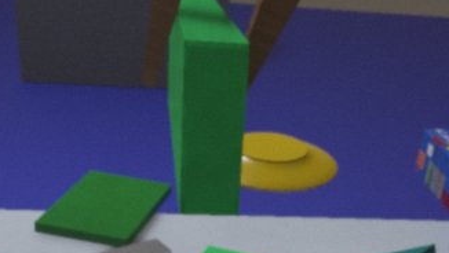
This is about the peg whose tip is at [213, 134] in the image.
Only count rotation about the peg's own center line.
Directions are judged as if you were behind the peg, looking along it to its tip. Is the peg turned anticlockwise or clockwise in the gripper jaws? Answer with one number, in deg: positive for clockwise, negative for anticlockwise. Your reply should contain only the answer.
16.6
